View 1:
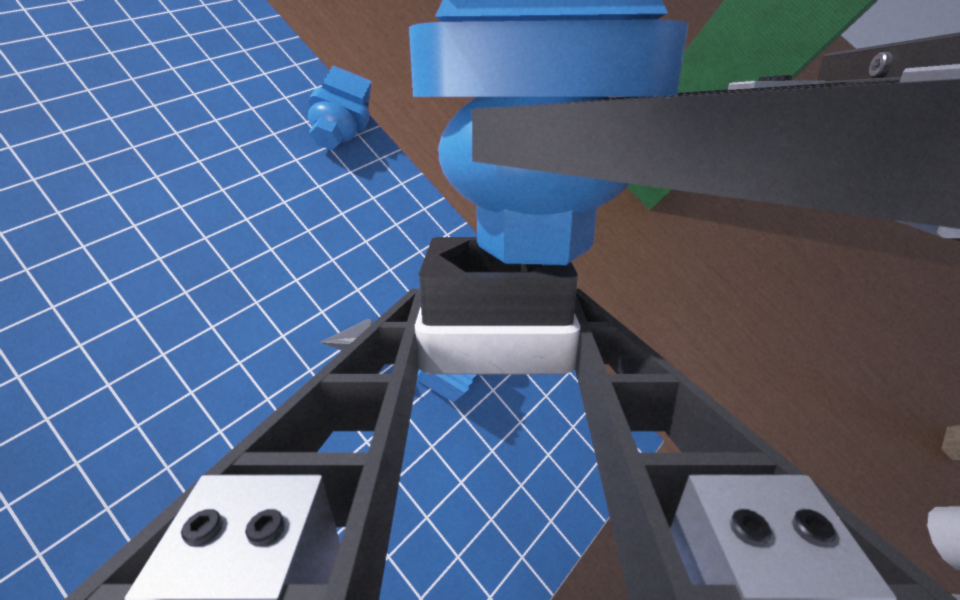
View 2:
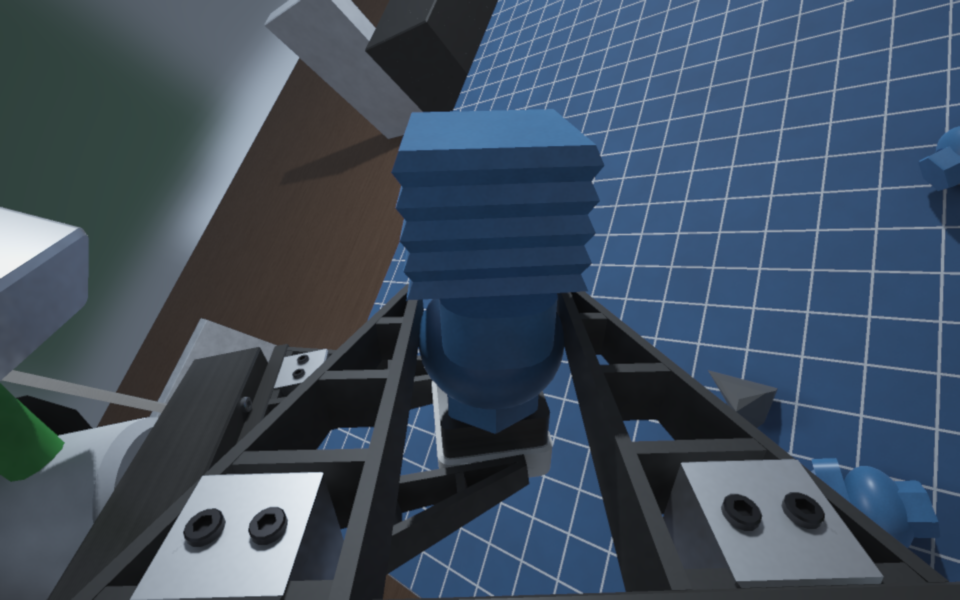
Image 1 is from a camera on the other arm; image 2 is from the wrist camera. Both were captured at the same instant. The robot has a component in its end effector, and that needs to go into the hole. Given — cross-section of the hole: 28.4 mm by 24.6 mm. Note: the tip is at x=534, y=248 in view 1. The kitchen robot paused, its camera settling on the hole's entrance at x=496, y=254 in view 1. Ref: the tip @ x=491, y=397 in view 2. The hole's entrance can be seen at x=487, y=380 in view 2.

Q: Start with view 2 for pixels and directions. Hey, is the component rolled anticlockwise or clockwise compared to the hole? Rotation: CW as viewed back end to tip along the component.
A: clockwise

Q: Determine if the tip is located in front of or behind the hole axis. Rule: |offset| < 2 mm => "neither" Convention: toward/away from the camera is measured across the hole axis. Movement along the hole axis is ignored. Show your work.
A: View 2: tip at x=491, y=397, hole at x=487, y=380
View 1: tip at x=534, y=248, hole at x=496, y=254
Let g be the gap along the axis, d the offset away from view 2's camera, and s the offset to the right in view 2
s ≈ 1.0 mm
In view 2 it looks -4.8 mm out along the axis: 0.74 g + 0.67 d = -4.8
In view 1 it looks 9.1 mm across the axis (right is positive): -0.99 d + 0.13 s = 9.1
Solving: g = 1.7 mm, d = -9.1 mm
Answer: in front

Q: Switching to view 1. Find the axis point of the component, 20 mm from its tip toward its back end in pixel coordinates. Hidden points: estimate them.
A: x=538, y=162

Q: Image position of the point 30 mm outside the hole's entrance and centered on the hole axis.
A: x=498, y=122

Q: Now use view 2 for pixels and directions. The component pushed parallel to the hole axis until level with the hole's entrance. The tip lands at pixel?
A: x=491, y=401

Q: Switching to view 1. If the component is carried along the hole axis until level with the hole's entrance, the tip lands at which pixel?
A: x=534, y=255
